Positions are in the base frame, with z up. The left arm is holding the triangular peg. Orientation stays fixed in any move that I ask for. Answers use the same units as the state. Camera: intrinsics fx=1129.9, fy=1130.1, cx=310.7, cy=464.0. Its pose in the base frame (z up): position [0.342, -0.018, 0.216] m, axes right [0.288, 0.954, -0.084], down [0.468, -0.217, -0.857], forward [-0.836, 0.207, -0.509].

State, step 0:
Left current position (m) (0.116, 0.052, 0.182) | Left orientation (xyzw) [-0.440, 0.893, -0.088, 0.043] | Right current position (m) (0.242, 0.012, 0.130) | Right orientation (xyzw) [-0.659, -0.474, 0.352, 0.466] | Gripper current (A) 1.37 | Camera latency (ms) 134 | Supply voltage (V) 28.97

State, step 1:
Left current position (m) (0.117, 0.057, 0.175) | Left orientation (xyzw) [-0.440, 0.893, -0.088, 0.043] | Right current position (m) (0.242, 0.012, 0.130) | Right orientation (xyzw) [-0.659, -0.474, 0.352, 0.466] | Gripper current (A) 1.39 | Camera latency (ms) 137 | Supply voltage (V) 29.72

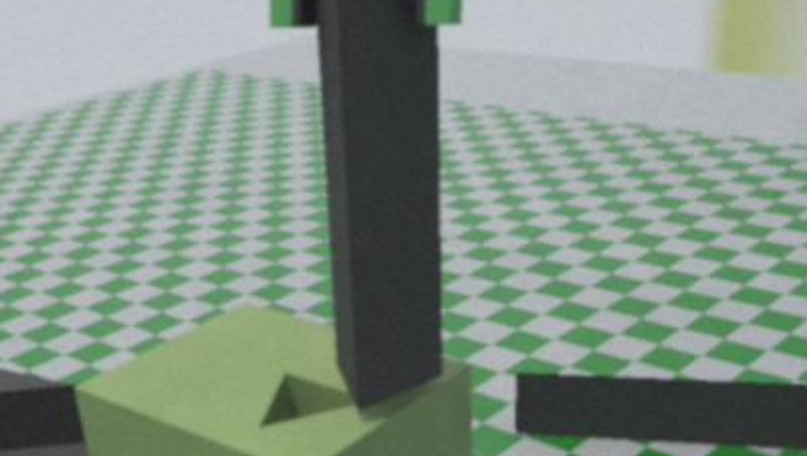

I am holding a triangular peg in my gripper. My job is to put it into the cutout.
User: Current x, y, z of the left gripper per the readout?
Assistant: (0.117, 0.057, 0.175)
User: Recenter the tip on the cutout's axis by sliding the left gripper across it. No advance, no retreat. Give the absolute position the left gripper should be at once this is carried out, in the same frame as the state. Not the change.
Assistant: (0.113, 0.040, 0.175)
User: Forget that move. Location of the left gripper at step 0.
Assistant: (0.116, 0.052, 0.182)
